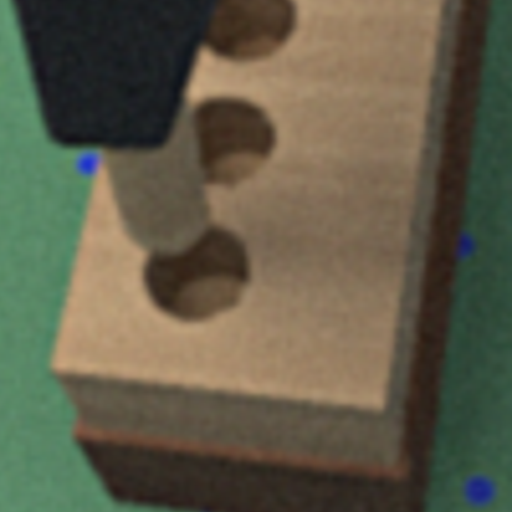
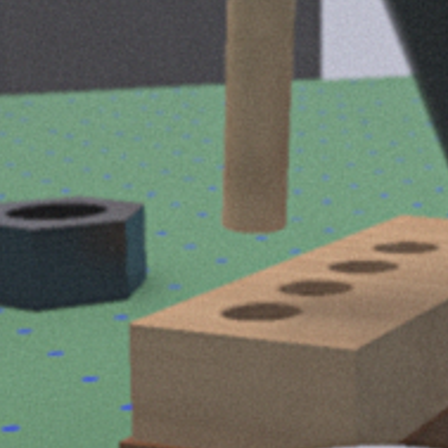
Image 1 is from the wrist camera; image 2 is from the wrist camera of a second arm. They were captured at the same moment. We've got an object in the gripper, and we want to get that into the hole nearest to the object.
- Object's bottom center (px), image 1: (164, 212)
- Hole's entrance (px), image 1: (195, 269)
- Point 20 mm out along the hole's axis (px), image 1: (153, 158)
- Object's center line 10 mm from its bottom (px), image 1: (152, 162)
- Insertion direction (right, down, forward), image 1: [0.21, 0.50, 0.84]
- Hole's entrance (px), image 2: (261, 310)
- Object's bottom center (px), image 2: (254, 224)
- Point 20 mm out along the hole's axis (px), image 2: (258, 140)
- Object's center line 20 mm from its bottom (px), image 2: (260, 54)
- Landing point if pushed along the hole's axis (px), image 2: (255, 309)
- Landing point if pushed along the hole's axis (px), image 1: (185, 266)
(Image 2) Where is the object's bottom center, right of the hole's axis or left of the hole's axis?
Left
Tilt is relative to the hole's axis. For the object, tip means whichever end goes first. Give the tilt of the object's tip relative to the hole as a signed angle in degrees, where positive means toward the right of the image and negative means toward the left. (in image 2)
-3°
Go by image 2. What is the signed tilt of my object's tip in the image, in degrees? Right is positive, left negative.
-3°
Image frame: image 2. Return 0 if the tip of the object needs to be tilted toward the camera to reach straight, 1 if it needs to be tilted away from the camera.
0
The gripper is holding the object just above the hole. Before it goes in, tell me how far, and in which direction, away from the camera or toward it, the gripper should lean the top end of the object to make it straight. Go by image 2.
6 degrees, away from the camera
